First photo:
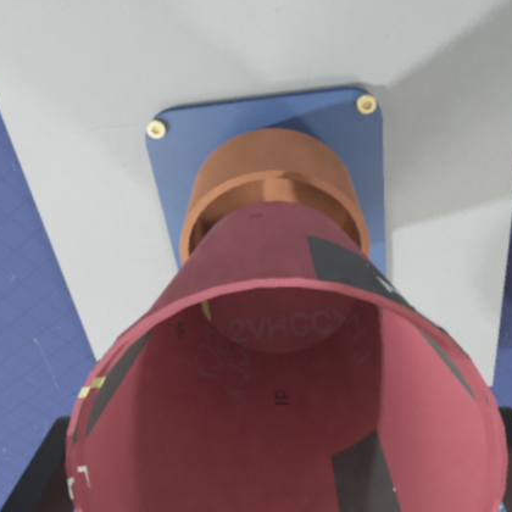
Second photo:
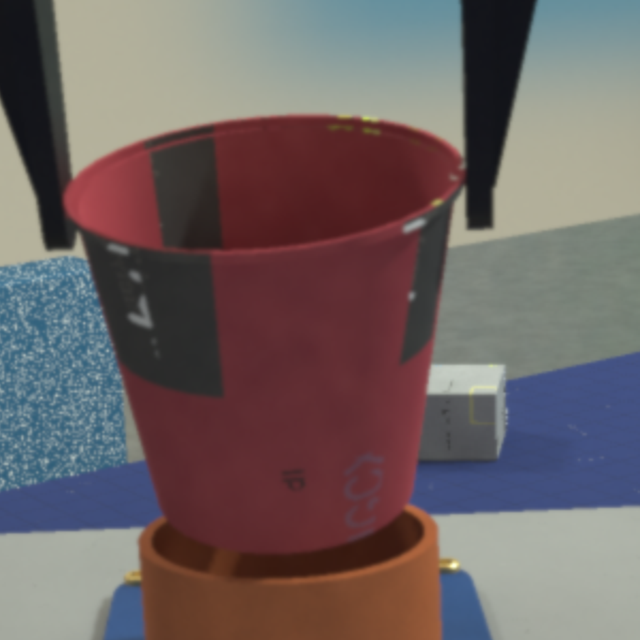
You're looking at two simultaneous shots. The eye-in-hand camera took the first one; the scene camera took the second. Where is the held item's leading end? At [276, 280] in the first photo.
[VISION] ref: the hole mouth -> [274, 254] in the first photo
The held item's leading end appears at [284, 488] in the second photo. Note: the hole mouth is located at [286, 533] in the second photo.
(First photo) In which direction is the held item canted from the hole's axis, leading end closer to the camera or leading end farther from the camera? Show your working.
If it were straight, the held item would be seen about 41° from end-on
It's seen about 29° from end-on
Its back end leans 41 - 29 = 12° closer to the camera, so its leading end points farther from the camera
Answer: Farther
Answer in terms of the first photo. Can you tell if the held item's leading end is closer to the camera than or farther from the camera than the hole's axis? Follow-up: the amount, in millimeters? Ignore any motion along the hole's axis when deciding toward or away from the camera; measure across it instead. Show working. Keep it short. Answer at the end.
The first photo: leading end at [276, 280], hole at [274, 254]
The second photo: leading end at [284, 488], hole at [286, 533]
Let g be the gap along the axis, d the offset away from the first photo's camera, and s the offset to the right in the first photo
s ≈ 0.3 mm
In the first photo it looks 7.7 mm out along the axis: 0.62 g + 0.79 d = 7.7
In the second photo it looks 9.0 mm out along the axis: 0.95 g + 0.31 d + 0.03 s = 9.0
Solving: g = 8.4 mm, d = 3.1 mm
Answer: 3.1 mm farther
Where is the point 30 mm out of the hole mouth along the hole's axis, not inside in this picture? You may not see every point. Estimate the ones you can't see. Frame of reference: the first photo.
[276, 327]
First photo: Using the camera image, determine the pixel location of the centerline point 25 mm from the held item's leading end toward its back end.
[278, 330]
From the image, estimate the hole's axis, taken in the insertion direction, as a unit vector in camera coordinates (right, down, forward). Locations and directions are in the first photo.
[0.01, -0.43, 0.90]
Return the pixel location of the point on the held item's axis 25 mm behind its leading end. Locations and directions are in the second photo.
[276, 375]
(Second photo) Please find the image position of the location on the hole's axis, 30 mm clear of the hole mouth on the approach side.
[279, 387]
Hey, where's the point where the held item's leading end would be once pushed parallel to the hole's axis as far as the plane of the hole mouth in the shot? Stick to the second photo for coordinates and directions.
[286, 528]
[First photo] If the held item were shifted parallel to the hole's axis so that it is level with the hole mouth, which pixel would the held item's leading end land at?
[275, 262]
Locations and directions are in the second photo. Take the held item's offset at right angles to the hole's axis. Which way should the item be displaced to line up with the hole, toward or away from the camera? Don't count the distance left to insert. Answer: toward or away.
toward
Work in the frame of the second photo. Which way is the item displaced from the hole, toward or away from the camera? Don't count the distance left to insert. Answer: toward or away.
away
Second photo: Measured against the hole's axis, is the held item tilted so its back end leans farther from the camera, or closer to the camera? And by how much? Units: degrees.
12° closer
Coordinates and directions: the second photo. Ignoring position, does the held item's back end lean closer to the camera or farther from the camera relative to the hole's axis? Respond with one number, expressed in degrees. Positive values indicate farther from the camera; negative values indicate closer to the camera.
-12
